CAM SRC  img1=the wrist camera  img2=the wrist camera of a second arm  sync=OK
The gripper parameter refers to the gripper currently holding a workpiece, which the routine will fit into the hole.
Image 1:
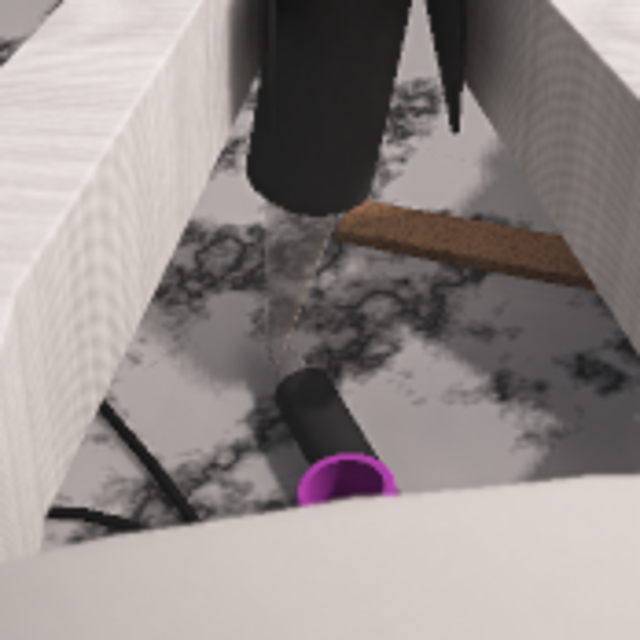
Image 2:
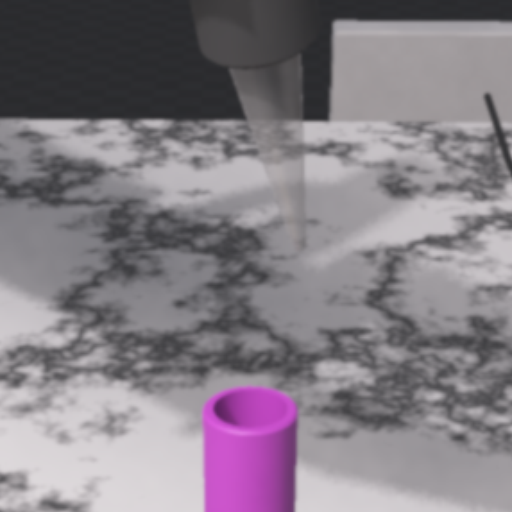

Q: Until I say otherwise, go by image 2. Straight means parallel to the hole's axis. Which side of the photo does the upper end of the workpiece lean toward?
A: The left.
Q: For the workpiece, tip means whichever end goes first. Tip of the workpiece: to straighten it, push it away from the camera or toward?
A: Toward
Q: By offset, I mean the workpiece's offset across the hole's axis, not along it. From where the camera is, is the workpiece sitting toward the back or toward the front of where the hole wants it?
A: back
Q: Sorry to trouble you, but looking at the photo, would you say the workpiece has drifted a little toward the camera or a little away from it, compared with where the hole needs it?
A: away
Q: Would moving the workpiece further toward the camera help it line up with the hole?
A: Yes
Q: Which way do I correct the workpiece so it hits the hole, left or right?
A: left
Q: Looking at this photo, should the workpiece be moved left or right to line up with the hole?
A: It should be moved left.
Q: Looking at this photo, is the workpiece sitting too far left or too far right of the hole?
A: It's sitting too far right.
